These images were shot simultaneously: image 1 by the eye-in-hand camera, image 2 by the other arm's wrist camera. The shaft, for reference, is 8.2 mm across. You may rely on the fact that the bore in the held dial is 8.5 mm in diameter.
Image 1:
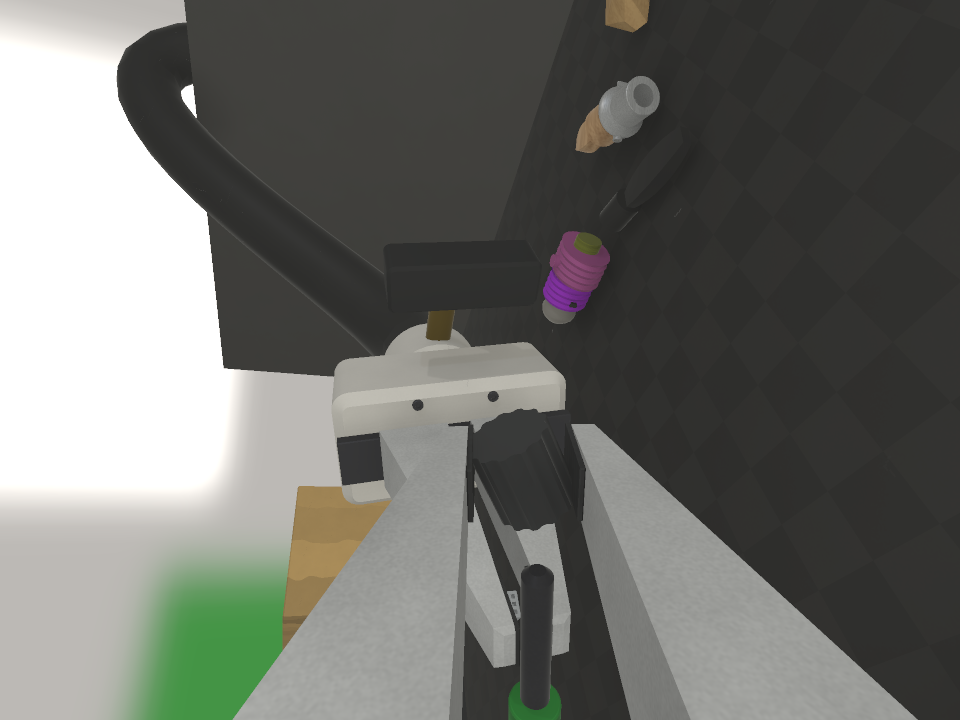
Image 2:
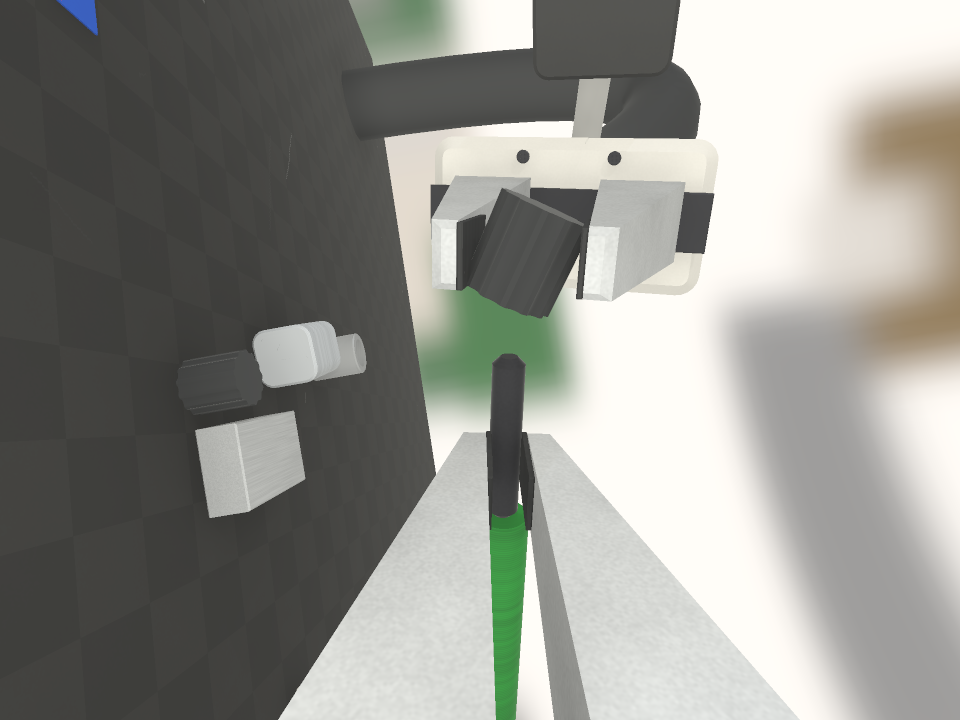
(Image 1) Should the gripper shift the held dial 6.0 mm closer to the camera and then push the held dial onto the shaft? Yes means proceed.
No. Swing the held dial's rear end 21° right and 5° farther from the camera, pivoting on its leading end. Then make that move, and push it straight on.
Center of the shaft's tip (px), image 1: x=537, y=570
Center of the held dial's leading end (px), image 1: x=537, y=500
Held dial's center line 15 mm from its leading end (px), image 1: x=515, y=452
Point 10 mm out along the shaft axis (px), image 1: x=538, y=536
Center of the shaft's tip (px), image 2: x=509, y=356
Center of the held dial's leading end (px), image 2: x=506, y=296
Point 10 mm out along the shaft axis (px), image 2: x=511, y=316
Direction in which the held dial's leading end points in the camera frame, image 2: [-0.39, 0.85, 0.35]
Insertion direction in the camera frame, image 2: [-0.02, 0.94, 0.34]
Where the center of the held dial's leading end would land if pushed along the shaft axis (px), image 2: x=503, y=364
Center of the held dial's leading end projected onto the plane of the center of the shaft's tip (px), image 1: x=536, y=553
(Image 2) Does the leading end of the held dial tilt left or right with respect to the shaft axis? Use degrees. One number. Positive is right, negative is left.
-22
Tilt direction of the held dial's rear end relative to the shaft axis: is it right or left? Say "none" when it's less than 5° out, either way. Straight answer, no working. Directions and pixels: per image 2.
Right
